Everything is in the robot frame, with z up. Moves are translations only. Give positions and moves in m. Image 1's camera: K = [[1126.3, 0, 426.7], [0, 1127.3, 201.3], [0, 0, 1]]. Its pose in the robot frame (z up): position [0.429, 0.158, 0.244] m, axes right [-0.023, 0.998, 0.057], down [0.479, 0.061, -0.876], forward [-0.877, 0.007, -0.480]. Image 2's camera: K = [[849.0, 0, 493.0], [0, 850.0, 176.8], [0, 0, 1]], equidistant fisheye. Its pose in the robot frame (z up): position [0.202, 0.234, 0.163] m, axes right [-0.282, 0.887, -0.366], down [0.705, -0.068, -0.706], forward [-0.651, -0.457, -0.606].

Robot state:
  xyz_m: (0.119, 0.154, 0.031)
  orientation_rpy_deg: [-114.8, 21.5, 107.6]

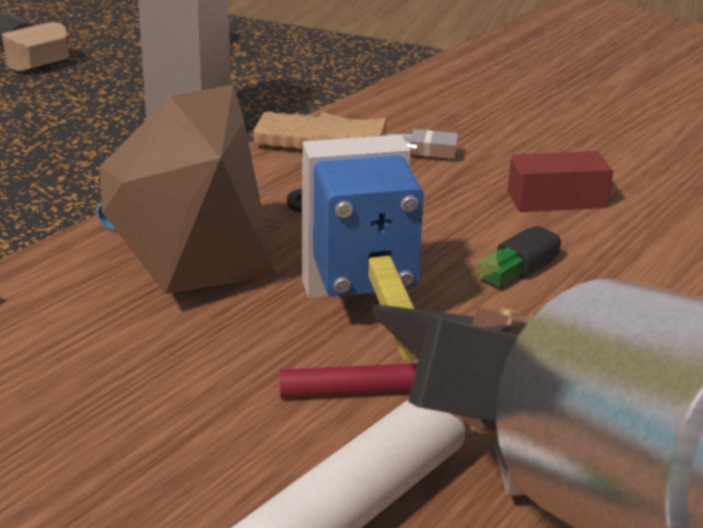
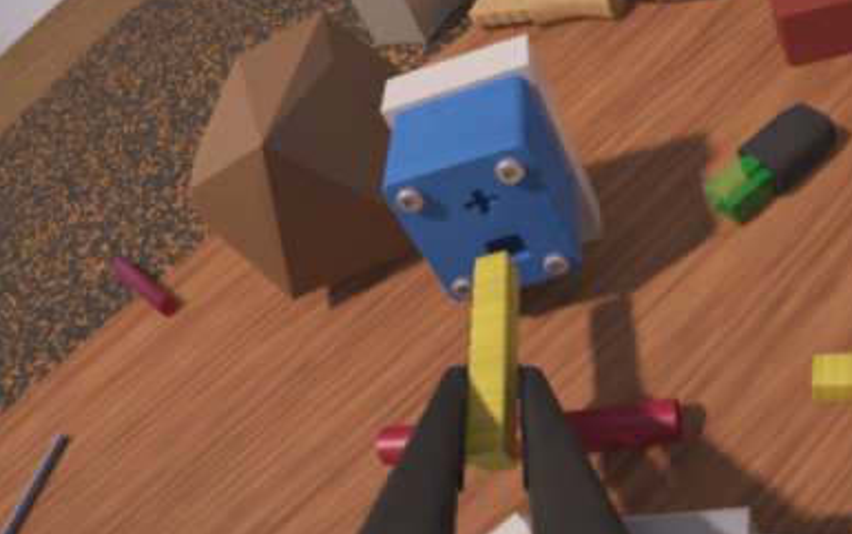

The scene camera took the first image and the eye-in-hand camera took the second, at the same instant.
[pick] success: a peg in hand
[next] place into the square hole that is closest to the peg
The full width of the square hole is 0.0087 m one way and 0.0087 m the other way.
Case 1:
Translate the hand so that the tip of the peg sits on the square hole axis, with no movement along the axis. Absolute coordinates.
(0.119, 0.156, 0.029)
